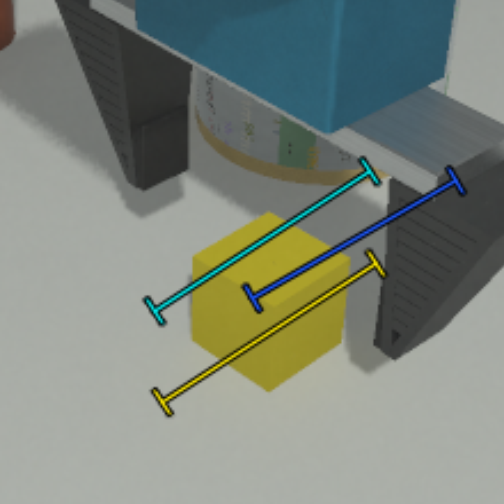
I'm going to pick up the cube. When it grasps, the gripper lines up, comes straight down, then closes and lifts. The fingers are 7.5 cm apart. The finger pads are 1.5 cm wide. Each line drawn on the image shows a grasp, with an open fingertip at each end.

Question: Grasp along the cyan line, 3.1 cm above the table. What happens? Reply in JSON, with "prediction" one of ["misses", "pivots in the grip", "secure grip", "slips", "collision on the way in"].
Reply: {"prediction": "misses"}
